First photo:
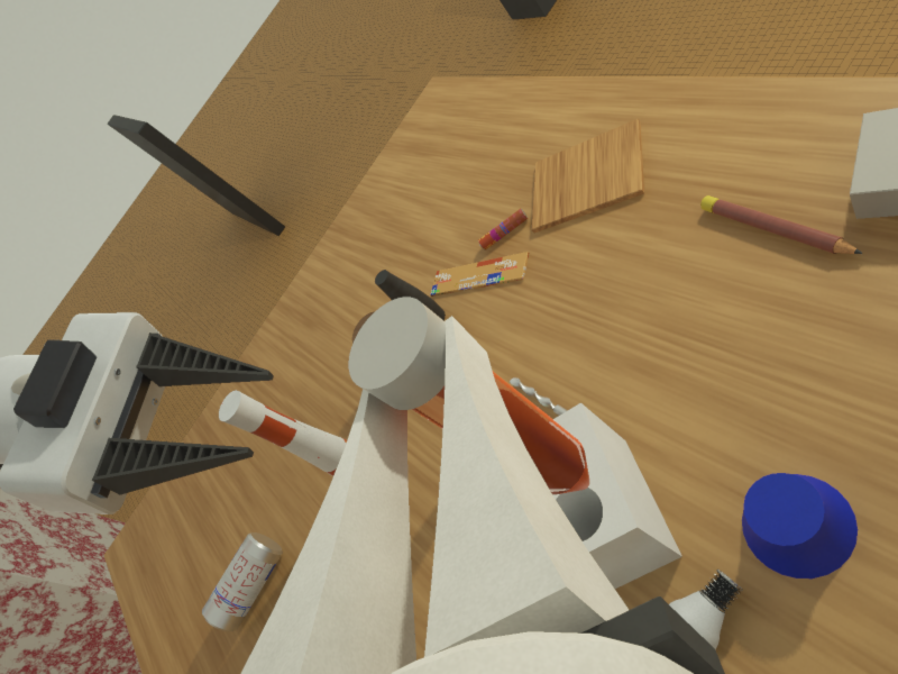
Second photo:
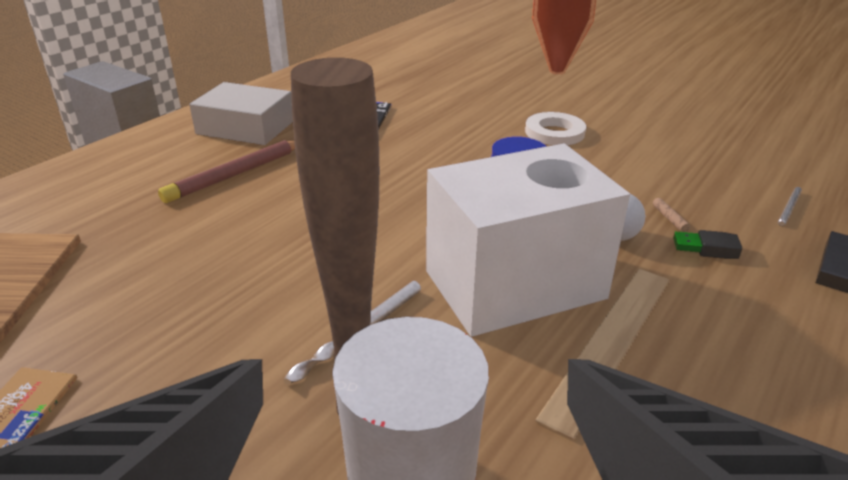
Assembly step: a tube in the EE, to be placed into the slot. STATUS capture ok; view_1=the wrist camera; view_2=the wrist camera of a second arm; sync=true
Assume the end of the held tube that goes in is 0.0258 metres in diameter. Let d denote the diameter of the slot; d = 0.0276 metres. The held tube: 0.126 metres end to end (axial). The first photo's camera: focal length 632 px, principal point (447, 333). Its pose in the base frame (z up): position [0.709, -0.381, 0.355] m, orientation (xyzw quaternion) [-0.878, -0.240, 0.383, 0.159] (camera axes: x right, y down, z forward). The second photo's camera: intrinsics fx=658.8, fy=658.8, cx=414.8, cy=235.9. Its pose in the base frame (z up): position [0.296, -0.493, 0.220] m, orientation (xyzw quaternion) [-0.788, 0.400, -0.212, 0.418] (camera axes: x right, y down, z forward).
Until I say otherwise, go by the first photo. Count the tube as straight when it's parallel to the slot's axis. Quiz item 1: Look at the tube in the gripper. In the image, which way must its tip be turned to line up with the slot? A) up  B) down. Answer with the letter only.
A
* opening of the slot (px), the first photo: (576, 513)
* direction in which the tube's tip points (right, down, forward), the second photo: [0.03, 0.82, 0.57]
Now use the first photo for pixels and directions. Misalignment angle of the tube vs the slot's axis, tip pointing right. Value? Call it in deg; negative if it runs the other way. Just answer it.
0
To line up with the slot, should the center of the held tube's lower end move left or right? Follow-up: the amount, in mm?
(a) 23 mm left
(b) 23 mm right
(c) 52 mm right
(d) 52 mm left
a
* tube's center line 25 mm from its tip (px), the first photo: (554, 461)
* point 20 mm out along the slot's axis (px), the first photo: (556, 501)
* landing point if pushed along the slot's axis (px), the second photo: (547, 150)
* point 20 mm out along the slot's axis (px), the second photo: (562, 132)
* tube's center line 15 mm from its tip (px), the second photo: (560, 38)
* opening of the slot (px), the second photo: (557, 173)
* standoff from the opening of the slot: 39 mm
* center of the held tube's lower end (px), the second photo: (557, 72)
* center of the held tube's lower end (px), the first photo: (583, 482)
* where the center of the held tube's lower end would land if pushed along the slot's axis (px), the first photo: (620, 508)
